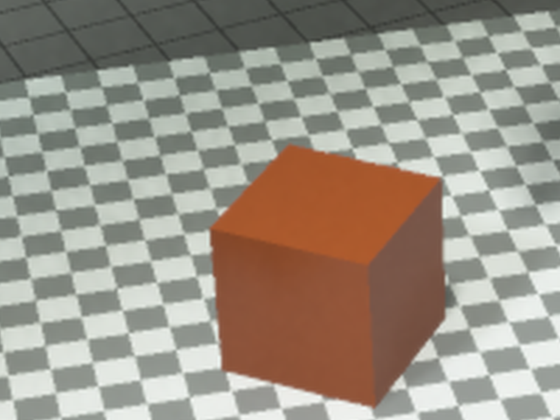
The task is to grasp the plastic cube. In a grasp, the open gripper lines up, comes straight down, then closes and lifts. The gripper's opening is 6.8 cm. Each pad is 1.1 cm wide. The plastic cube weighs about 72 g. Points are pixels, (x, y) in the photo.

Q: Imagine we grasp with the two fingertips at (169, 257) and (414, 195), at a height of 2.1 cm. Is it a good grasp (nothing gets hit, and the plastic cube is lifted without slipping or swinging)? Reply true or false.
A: false
